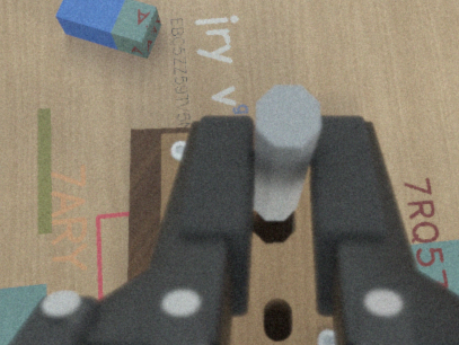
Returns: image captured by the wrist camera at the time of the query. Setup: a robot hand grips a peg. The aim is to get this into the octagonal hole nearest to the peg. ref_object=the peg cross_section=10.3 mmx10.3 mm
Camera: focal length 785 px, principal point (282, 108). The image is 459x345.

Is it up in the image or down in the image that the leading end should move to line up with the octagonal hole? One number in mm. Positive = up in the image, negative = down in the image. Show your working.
Leading end at (274, 198), octagonal hole at (273, 221)
Gap along the axis ≈ 30.5 mm
Pushed straight in, it lands at (273, 224)
Its miss has a component of 3.5 px down in the image
Scale that way ≈ 3.6 px/mm
Offset = 3.5 / 3.6 = 1.0 mm
Answer: +1.0
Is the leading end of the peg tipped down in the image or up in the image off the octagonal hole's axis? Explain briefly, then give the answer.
Leading end at (274, 198)
50 mm back along its center line: (284, 141)
If it were straight, that would be at (277, 132)
The difference has a component of 8.3 px down in the image
At about 5.36 px/mm, that's 8.3 / 5.36 = 1.5 mm
Its rear end leans asin(1.5 / 50) = 2° that way, so its leading end points up in the image
Answer: Up
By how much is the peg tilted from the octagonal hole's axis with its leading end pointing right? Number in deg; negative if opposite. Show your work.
Leading end at (274, 198)
50 mm back along its center line: (284, 141)
If it were straight, that would be at (277, 132)
The difference has a component of 6.3 px right
At about 5.63 px/mm, that's 6.3 / 5.63 = 1.1 mm
Its rear end leans asin(1.1 / 50) = 1° that way, so its leading end points left
Answer: -1
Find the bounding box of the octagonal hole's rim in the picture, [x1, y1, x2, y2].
[252, 200, 295, 243]
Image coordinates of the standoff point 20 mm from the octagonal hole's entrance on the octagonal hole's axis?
(274, 204)
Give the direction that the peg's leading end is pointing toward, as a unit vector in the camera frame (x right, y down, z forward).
[-0.04, 0.31, 0.95]
